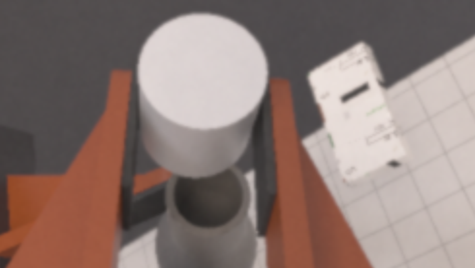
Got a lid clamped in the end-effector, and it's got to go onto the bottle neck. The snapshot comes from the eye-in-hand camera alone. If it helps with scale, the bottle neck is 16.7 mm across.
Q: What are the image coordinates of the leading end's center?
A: (194, 126)
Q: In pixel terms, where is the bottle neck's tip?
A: (208, 194)
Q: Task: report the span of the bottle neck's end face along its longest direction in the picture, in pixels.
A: 86
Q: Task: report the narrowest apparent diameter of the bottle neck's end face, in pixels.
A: 81
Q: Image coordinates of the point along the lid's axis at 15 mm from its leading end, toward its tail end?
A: (199, 93)
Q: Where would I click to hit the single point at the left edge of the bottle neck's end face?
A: (165, 193)
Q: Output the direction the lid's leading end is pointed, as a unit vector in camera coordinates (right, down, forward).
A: [-0.03, 0.41, 0.91]
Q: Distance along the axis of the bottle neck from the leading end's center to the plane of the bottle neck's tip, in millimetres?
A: 1 mm
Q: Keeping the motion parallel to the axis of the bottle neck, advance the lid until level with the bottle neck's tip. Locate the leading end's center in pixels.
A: (194, 127)
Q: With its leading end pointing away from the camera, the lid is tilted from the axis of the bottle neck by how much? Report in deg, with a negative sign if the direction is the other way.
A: 1
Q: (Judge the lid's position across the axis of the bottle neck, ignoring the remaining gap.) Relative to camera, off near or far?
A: Far
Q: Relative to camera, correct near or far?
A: Near
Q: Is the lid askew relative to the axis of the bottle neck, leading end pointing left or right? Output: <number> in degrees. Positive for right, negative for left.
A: -3
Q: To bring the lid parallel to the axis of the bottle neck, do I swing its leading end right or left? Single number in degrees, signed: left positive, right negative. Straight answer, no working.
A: -3
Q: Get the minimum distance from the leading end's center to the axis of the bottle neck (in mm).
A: 14
